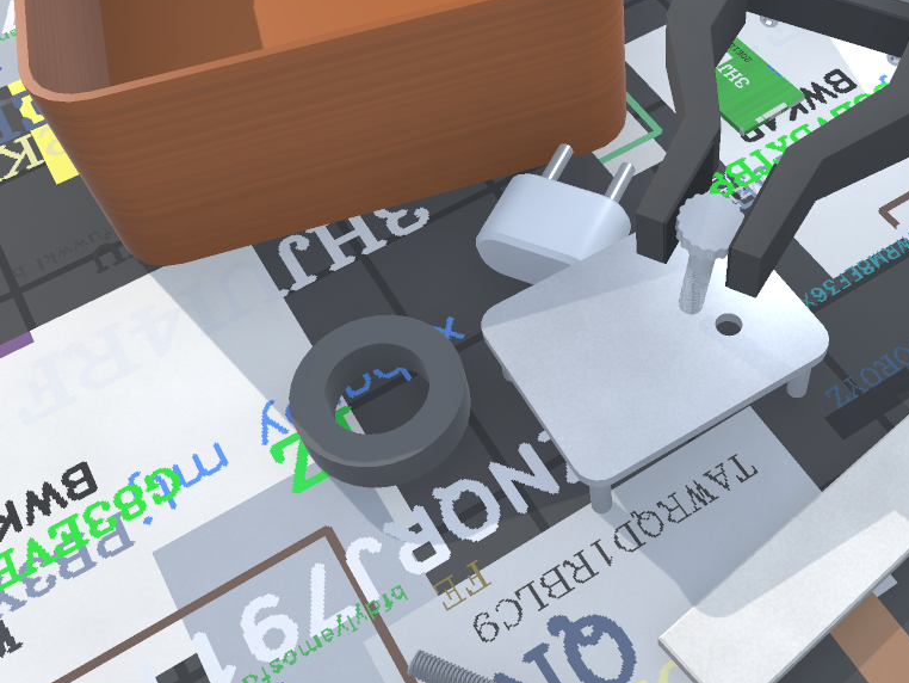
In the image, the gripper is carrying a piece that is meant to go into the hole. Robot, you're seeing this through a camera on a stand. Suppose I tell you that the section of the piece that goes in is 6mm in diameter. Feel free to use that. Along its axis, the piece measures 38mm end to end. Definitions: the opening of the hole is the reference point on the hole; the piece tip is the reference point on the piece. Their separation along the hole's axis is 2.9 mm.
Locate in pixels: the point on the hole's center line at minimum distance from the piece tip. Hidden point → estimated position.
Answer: [729, 317]
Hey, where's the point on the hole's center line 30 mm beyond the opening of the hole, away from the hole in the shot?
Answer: [736, 247]
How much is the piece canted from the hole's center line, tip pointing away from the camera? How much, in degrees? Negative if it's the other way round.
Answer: 7
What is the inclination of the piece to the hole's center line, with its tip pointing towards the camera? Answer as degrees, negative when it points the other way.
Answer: -7
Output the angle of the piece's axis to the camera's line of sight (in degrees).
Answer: 28
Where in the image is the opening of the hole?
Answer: [728, 324]
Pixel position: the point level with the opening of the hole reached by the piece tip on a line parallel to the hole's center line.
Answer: [690, 311]
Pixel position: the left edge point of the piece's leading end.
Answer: [678, 302]
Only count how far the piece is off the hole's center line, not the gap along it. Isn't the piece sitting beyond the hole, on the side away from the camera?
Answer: Yes
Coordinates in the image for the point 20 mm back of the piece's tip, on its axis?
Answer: [700, 262]
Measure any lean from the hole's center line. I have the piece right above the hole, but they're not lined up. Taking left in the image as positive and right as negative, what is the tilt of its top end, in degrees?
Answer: -6°
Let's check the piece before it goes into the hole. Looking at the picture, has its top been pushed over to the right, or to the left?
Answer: Right
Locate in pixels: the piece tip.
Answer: [690, 304]
